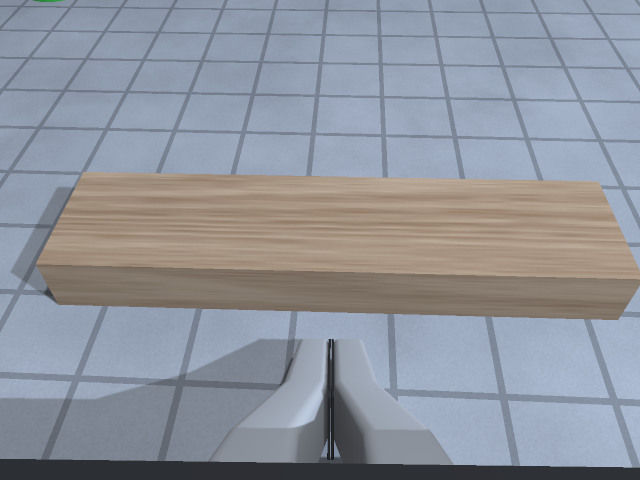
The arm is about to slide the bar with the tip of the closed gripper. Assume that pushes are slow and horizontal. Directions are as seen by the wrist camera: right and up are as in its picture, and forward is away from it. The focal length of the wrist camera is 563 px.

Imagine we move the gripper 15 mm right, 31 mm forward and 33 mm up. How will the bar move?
It slides, and turns counterclockwise by about 15° (seen from above).
